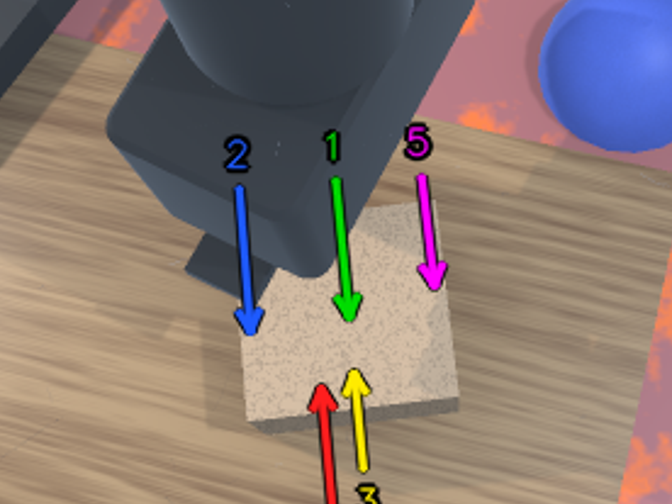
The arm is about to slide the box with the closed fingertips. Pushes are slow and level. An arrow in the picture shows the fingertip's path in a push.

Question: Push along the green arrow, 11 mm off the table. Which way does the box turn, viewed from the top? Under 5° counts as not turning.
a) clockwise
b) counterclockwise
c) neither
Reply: c
